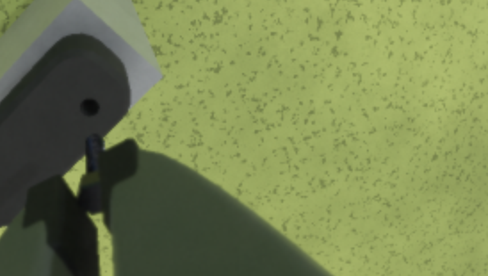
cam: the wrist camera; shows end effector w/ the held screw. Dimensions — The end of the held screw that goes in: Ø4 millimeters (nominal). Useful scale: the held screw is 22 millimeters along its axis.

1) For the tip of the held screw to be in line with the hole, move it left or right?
left
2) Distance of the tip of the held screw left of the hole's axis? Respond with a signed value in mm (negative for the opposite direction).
-1.0
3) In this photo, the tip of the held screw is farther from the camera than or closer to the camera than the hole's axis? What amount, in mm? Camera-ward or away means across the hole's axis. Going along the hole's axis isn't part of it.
2.2 mm farther
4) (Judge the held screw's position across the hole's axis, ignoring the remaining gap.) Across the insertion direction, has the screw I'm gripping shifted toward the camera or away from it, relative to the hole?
It has shifted away from the camera.
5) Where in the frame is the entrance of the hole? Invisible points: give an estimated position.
(89, 107)
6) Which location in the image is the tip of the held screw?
(95, 142)
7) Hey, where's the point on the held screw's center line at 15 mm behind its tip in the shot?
(96, 179)
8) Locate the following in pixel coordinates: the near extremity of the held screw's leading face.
(94, 133)
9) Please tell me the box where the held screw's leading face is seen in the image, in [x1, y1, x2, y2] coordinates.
[85, 133, 104, 150]
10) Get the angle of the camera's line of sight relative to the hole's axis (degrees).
23
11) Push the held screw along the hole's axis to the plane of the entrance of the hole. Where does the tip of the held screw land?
(94, 116)
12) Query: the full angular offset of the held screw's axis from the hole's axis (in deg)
0
